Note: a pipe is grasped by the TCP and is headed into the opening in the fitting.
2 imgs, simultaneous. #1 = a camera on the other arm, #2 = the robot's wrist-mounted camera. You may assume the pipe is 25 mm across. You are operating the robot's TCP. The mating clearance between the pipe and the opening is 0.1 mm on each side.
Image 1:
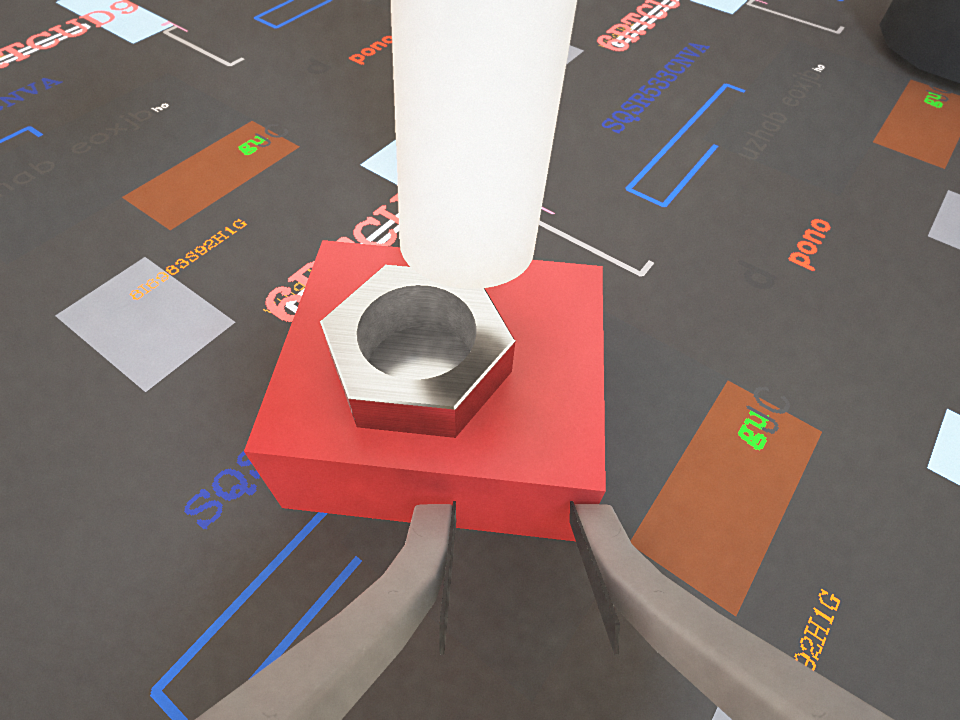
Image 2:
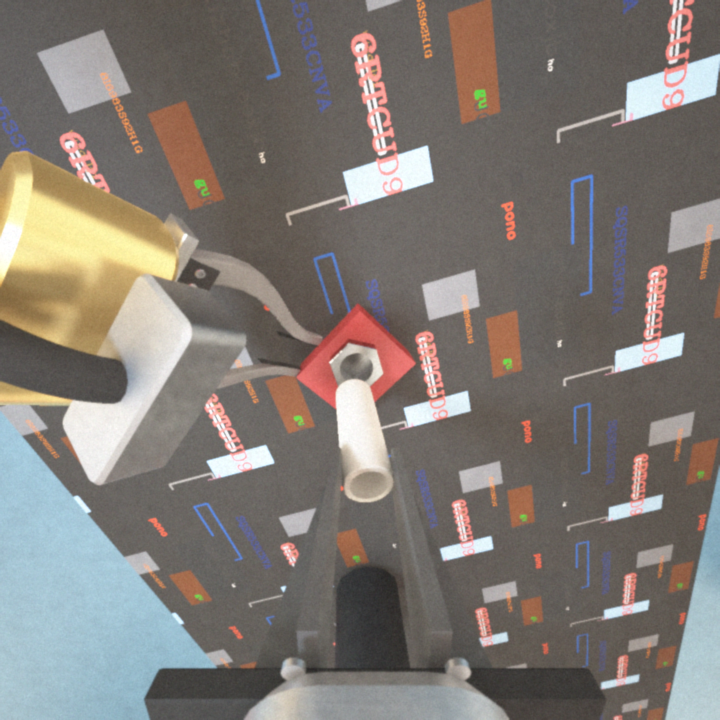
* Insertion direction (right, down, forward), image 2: [-0.05, -0.36, 0.93]
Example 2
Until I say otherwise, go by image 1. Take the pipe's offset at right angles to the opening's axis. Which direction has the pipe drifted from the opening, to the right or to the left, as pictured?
It has drifted to the right.
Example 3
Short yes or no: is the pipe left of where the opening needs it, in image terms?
No
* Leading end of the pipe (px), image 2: (353, 394)
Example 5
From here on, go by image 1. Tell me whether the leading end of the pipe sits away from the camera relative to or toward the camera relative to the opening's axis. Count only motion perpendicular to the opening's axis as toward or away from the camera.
Away
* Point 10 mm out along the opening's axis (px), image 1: (413, 298)
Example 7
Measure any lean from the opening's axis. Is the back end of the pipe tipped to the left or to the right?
right
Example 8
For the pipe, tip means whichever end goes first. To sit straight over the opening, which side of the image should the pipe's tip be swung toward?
Right
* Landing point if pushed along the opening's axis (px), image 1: (467, 314)
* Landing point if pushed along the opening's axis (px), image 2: (352, 381)
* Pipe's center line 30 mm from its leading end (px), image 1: (478, 81)
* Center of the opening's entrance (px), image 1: (416, 329)
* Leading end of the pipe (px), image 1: (467, 244)
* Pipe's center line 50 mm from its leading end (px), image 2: (362, 444)
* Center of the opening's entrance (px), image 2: (356, 368)
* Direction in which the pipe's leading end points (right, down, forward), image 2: [-0.11, -0.46, 0.88]
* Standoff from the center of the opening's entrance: 20.8 mm
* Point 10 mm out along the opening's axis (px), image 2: (357, 374)
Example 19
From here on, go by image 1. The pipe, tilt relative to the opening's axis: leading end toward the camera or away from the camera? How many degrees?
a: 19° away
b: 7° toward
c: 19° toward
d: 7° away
b
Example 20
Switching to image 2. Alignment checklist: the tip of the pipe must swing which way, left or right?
right
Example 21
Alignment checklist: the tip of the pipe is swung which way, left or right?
left
